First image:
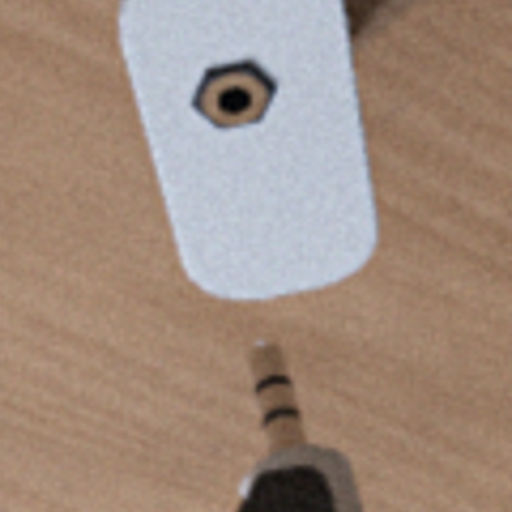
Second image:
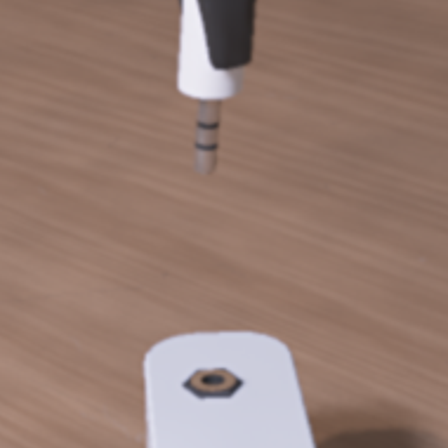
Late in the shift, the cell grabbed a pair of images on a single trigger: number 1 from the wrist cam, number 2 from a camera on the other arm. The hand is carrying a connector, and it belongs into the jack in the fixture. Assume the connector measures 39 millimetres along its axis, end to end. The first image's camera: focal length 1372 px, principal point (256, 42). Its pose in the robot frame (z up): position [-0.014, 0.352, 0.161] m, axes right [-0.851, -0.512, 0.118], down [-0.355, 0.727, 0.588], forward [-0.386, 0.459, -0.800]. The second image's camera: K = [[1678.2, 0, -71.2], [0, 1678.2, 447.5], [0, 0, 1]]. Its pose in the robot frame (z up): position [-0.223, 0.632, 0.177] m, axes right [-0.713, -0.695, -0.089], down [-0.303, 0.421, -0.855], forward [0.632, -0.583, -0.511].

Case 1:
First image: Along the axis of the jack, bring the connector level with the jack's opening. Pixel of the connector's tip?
(224, 102)
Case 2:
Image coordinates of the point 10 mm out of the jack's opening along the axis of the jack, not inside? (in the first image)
(244, 157)
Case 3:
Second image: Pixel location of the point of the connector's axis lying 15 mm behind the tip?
(211, 79)
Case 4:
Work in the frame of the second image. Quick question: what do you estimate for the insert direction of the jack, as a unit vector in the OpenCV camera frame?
[0.09, 0.85, 0.51]
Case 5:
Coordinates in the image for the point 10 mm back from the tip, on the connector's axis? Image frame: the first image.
(286, 440)
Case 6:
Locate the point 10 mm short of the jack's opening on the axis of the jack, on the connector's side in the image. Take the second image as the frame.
(212, 326)
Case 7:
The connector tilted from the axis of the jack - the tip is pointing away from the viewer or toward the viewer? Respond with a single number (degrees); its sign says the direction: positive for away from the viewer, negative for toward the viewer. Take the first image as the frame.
-2
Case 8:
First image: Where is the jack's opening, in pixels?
(234, 100)
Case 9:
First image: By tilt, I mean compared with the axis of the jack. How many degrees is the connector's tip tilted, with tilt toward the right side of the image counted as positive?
-4°
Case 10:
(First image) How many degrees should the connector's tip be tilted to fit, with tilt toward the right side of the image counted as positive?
4°
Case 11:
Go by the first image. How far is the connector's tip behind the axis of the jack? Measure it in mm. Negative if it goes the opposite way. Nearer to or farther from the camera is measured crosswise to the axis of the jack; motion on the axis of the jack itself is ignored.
0.0
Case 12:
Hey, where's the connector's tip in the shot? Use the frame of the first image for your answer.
(264, 351)
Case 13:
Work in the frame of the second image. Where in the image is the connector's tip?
(204, 171)
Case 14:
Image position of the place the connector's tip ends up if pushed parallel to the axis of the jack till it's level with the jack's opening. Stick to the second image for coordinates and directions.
(205, 380)
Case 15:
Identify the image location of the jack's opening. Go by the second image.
(212, 380)
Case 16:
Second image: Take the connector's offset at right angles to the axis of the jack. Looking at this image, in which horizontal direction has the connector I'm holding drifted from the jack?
To the left.
